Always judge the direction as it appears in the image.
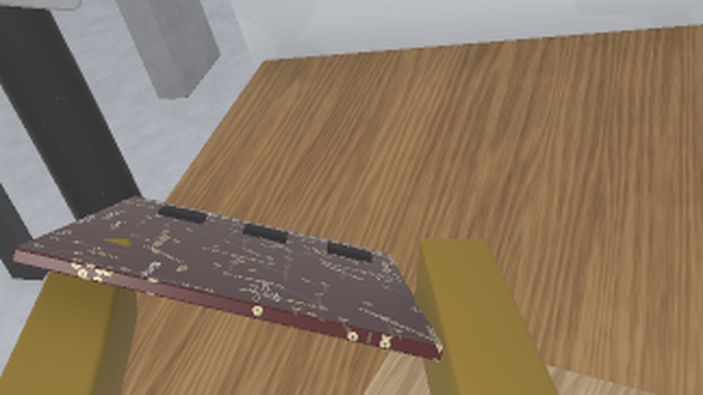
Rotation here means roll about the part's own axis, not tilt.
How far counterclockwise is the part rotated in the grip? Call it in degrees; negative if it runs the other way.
-13
